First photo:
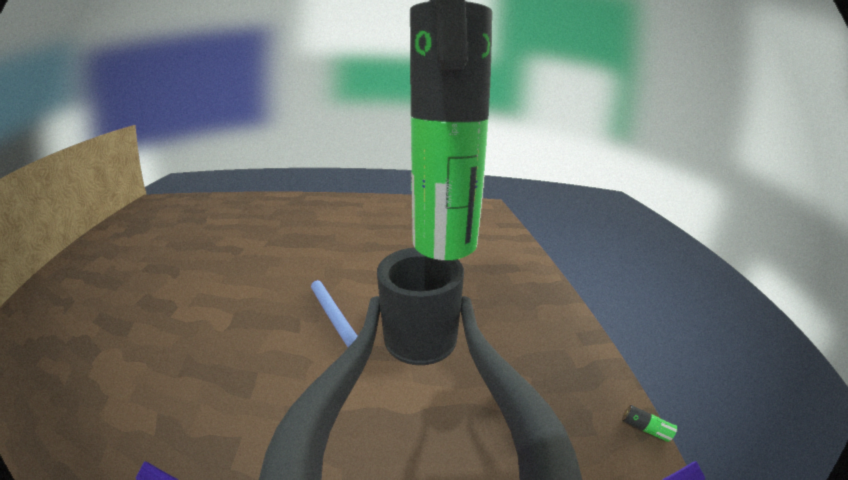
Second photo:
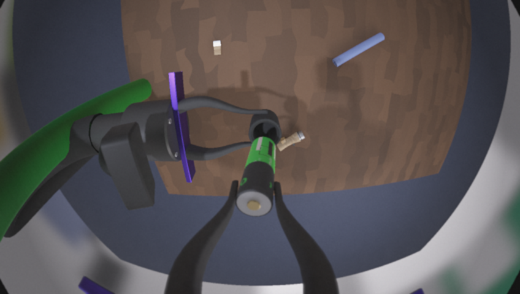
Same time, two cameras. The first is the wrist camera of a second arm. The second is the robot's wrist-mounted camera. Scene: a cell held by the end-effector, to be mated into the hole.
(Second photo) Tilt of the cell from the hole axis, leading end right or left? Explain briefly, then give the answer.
Leading end at [263, 147]
50 mm back along its center line: [257, 182]
If it were straight, that would be at [263, 183]
The difference has a component of 6.0 px left
At about 1.58 px/mm, that's 6.0 / 1.58 = 3.8 mm
Its rear end leans asin(3.8 / 50) = 4° that way, so its leading end points right
Answer: Right

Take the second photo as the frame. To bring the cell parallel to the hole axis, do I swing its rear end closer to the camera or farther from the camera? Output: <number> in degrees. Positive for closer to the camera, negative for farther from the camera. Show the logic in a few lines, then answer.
If it were straight, the cell would be seen about 27° from end-on
It's seen about 27° from end-on
Its rear end leans 27 - 27 = 0°
Answer: 0

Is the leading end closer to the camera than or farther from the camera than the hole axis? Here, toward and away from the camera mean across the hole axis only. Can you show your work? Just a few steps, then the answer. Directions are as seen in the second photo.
The second photo: leading end at [263, 147], hole at [265, 134]
The first photo: leading end at [445, 241], hole at [420, 268]
Let g be the gap along the axis, d the offset away from the second photo's camera, and s the offset to the right in the second photo
s ≈ -1.6 mm
In the second photo it looks 11.5 mm out along the axis: 0.38 g + 0.92 d + 0.01 s = 11.5
In the first photo it looks 8.4 mm out along the axis: 0.84 g + 0.02 d + 0.55 s = 8.4
Solving: g = 10.9 mm, d = 8.0 mm
Answer: Farther

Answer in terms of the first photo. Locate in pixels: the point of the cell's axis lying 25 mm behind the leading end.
[448, 168]

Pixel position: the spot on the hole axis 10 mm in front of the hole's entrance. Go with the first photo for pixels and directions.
[420, 242]

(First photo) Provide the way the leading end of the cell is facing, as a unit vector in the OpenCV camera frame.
[0.00, 0.86, 0.52]

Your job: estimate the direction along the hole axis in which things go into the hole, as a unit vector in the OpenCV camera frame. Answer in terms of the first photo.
[0.00, 0.89, 0.45]

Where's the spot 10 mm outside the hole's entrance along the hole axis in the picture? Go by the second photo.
[265, 139]

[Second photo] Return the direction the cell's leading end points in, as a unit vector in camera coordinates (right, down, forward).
[0.10, -0.42, 0.90]

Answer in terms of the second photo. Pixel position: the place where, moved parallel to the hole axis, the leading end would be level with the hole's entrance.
[263, 142]

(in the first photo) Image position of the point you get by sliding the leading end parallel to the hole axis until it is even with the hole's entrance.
[443, 270]
